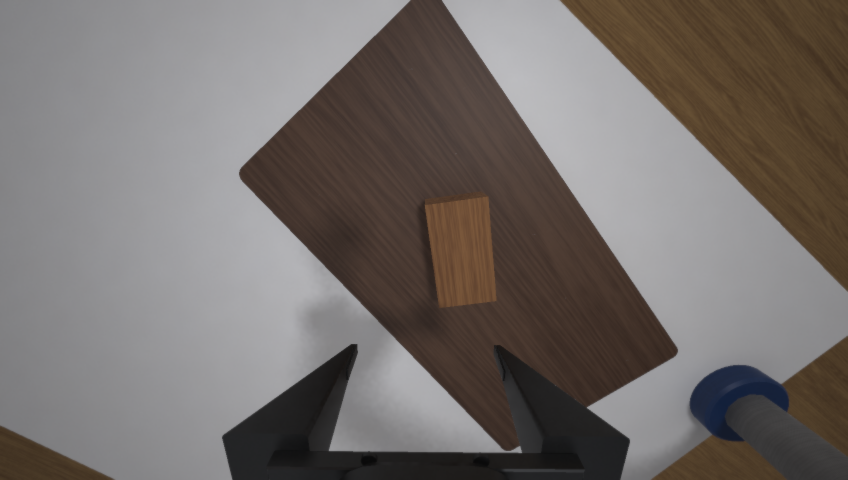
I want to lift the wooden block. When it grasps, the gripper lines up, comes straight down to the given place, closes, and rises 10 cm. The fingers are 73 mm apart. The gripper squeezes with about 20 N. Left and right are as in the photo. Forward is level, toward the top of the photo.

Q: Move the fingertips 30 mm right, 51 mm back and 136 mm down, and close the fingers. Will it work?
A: No.
